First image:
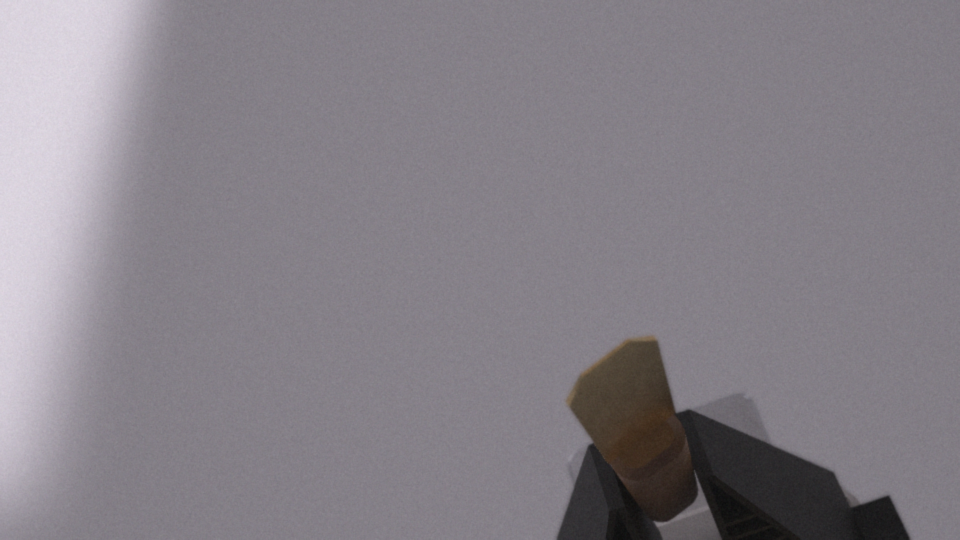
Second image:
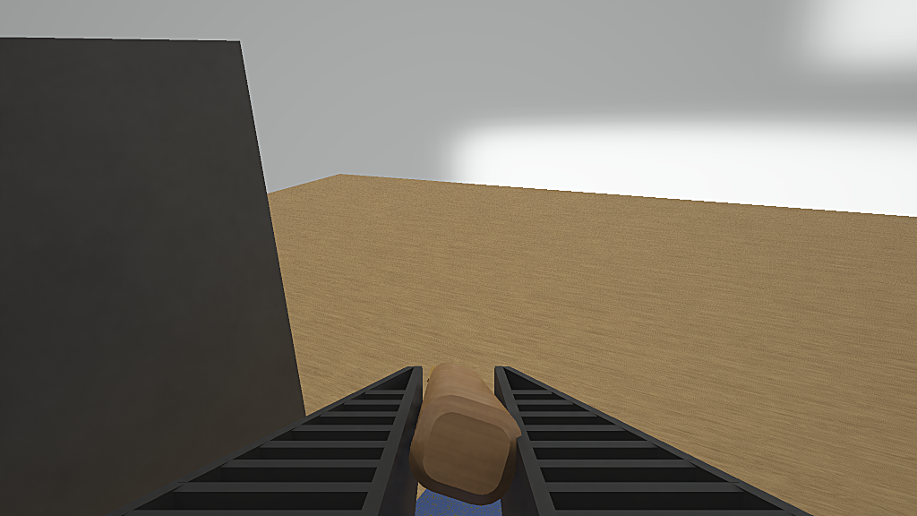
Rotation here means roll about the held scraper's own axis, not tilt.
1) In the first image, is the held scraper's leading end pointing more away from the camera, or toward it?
toward
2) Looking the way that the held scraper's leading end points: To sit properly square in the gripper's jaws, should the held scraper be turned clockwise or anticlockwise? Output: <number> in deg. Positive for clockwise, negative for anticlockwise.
-18
